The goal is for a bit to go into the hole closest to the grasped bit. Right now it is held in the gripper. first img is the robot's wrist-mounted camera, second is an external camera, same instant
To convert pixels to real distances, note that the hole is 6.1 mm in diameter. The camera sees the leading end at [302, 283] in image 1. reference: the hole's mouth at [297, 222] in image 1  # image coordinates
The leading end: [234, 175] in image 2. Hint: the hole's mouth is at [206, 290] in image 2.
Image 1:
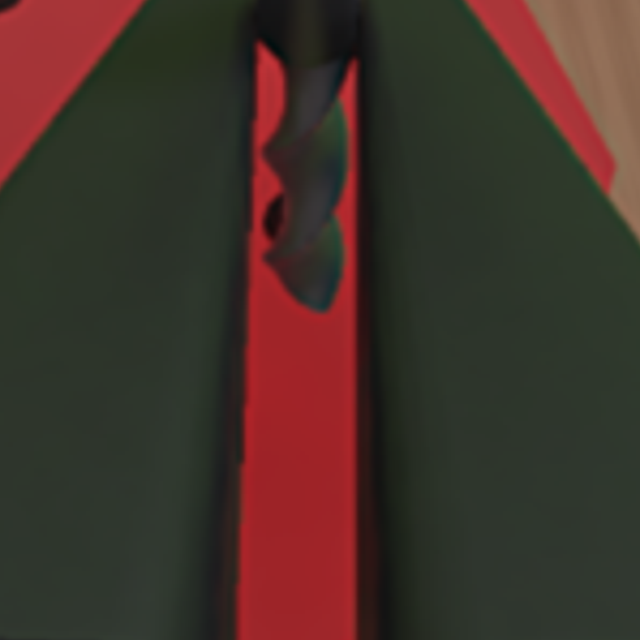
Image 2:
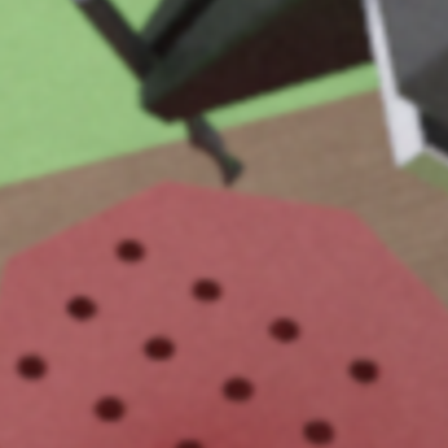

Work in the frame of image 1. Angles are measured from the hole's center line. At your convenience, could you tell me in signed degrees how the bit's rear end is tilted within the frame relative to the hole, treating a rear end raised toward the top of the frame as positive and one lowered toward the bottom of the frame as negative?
+30°
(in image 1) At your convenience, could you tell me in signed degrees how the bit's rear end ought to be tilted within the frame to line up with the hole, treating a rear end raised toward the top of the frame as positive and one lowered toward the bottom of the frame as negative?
-30°
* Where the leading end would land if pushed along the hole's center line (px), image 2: [221, 290]
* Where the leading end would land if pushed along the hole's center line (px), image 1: [295, 255]
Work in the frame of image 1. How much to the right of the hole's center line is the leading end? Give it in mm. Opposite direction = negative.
-0.2
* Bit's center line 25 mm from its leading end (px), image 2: [171, 98]
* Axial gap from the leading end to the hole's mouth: 33.0 mm
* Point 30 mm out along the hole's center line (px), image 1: [304, 240]
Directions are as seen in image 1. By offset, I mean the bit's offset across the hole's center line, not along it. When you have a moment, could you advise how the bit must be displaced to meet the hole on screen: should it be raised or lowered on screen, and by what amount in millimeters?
Raised, 2.8 mm
